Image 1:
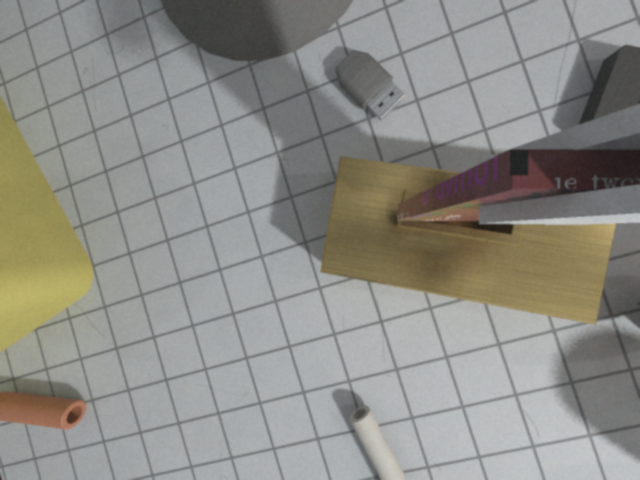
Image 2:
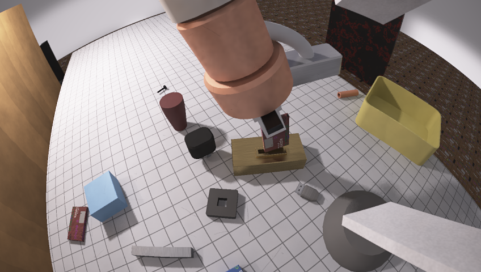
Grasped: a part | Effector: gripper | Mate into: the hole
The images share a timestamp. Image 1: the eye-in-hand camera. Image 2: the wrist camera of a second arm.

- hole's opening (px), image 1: [461, 216]
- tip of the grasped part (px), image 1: [447, 212]
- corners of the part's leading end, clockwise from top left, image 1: [397, 203], [496, 204], [496, 221], [397, 220]
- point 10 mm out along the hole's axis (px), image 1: [473, 214]
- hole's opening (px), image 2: [271, 150]
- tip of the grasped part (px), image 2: [276, 147]
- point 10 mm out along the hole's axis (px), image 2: [271, 145]
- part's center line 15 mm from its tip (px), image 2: [276, 140]
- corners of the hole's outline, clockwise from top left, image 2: [257, 149], [283, 147], [284, 151], [258, 153]
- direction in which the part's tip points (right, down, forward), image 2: [0.17, 0.60, 0.78]
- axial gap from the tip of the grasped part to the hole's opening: 6.2 mm
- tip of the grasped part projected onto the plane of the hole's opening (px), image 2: [276, 149]
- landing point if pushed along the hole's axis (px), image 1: [441, 214]
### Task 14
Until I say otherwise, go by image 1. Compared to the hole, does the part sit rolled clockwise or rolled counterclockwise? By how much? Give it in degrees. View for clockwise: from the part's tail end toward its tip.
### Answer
9.7° counterclockwise
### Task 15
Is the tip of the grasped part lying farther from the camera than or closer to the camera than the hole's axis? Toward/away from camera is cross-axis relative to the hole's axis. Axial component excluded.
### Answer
closer
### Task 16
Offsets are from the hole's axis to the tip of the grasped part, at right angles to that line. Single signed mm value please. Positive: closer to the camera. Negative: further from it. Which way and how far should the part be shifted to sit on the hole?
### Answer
-6.1
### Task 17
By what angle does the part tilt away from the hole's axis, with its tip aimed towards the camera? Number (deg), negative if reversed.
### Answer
+7.7
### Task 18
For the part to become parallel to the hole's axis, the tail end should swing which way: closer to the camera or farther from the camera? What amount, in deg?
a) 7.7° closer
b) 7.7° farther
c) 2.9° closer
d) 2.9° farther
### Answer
a
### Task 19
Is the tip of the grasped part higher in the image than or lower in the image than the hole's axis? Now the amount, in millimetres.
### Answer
2.5 mm higher
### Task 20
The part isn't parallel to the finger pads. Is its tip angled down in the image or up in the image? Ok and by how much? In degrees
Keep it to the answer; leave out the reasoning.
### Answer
0.9° down
